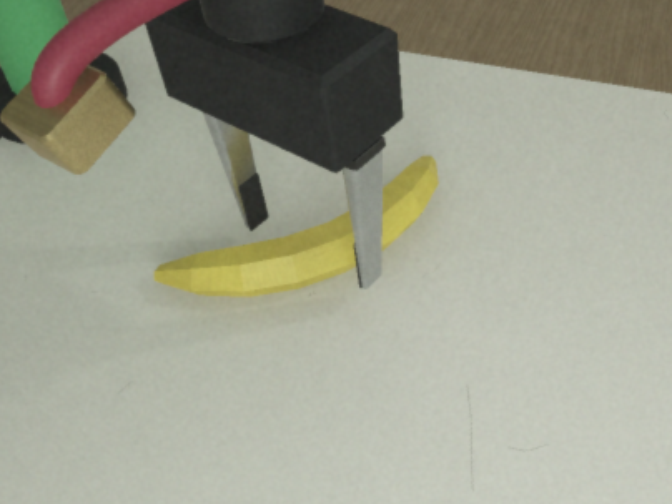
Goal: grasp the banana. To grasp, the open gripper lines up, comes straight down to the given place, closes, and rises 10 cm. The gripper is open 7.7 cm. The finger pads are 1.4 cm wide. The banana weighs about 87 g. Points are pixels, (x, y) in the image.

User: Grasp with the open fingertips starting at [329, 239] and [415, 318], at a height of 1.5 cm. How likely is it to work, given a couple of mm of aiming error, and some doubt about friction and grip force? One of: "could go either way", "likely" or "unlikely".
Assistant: unlikely
